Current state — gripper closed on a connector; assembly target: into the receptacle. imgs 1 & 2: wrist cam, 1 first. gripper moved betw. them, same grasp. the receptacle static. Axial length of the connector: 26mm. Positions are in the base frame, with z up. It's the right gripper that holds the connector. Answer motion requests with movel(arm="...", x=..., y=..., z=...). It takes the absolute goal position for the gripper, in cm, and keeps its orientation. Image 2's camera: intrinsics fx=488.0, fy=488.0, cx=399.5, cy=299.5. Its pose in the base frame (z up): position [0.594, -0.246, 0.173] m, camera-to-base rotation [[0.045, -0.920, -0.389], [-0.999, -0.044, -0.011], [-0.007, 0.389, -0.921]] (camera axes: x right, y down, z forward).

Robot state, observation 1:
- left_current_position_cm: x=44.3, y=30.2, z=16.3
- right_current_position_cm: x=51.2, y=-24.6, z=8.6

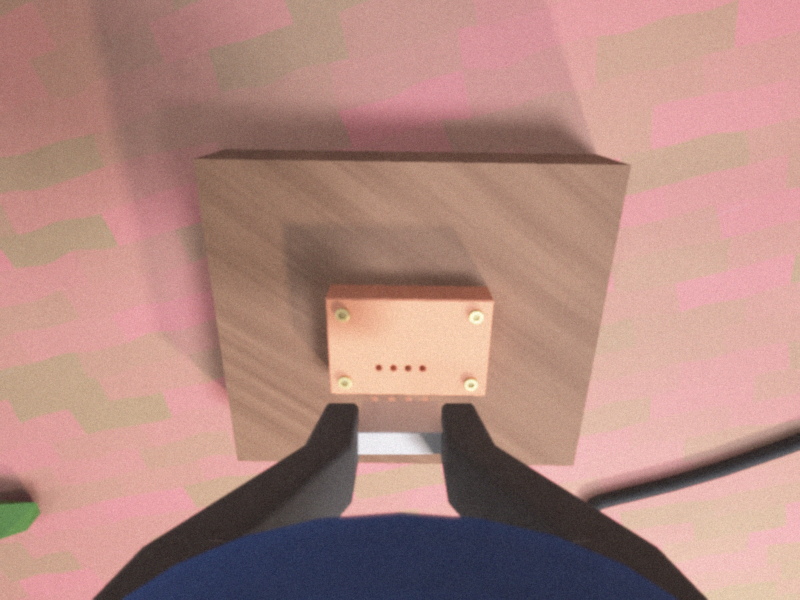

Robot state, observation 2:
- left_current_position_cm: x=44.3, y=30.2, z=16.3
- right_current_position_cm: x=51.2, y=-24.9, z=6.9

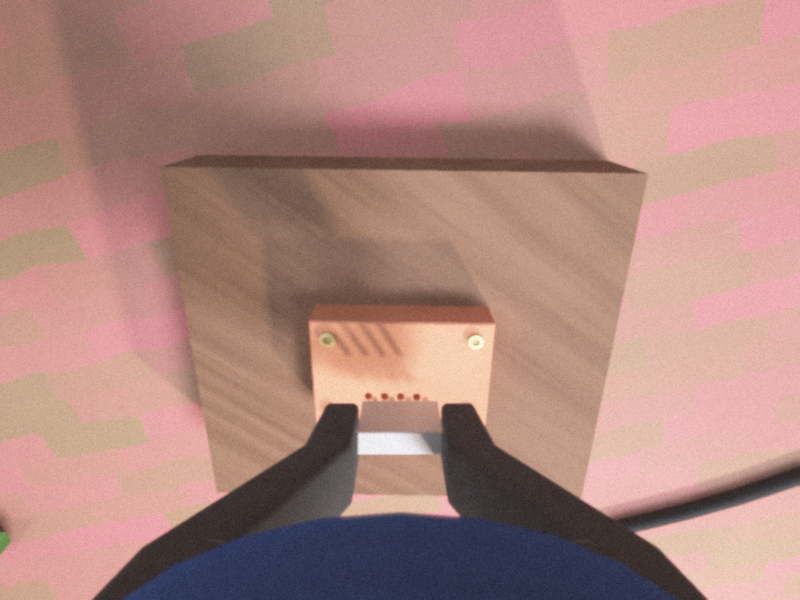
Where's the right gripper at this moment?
x=51.2, y=-24.9, z=6.9
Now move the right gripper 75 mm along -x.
movel(arm="right", x=43.7, y=-24.9, z=6.9)
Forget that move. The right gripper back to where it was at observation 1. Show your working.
Now at x=51.2, y=-24.9, z=6.9
Move by x=0.0, y=0.3, z=1.7
x: 51.2 + 0.0 = 51.2
y: -24.9 + 0.3 = -24.6
z: 6.9 + 1.7 = 8.6
Answer: movel(arm="right", x=51.2, y=-24.6, z=8.6)
